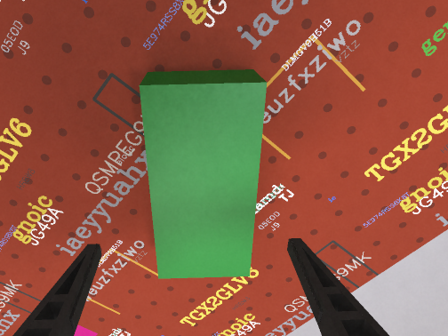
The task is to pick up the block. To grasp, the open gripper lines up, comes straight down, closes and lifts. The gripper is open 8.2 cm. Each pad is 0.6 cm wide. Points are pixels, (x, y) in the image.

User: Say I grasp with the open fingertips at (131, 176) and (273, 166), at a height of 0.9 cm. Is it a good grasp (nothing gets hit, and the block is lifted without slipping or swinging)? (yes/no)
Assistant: yes
